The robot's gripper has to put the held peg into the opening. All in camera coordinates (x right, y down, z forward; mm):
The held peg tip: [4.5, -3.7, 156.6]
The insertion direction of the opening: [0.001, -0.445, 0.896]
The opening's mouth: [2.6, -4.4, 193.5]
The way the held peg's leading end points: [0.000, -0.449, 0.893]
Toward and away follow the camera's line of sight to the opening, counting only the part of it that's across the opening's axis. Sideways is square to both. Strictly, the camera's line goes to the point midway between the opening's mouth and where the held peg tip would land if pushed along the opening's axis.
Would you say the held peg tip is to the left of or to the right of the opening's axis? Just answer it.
Right
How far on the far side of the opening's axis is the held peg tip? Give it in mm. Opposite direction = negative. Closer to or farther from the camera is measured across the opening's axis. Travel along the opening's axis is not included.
-16
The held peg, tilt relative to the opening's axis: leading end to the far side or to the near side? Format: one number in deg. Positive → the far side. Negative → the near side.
0
